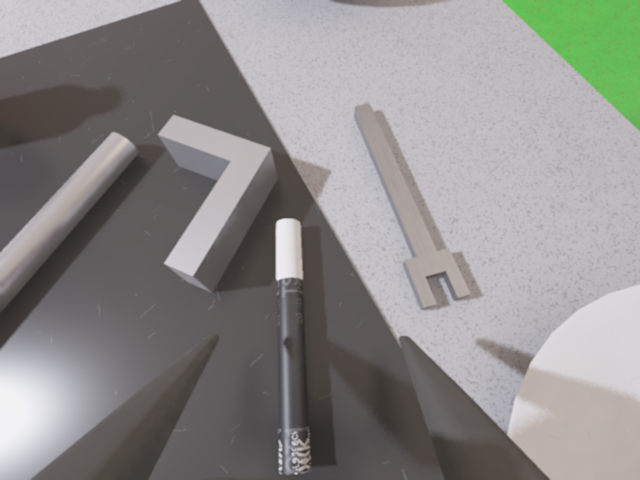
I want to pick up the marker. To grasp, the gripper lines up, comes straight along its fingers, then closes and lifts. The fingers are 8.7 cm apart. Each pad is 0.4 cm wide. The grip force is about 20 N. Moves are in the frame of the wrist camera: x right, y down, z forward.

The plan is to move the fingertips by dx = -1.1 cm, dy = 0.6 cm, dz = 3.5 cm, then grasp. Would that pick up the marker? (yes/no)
yes

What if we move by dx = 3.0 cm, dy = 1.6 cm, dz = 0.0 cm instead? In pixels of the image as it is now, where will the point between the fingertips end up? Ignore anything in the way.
(370, 370)

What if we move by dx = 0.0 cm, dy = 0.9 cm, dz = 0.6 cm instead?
(308, 352)

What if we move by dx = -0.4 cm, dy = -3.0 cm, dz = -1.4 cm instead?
(298, 278)

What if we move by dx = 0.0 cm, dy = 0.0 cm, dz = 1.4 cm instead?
(309, 330)

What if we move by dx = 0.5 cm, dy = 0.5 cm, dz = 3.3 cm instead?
(319, 330)

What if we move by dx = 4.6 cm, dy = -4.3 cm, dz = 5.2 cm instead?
(384, 246)

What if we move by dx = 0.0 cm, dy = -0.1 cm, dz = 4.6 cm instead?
(310, 315)

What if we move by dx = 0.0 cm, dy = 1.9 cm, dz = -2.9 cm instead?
(305, 405)
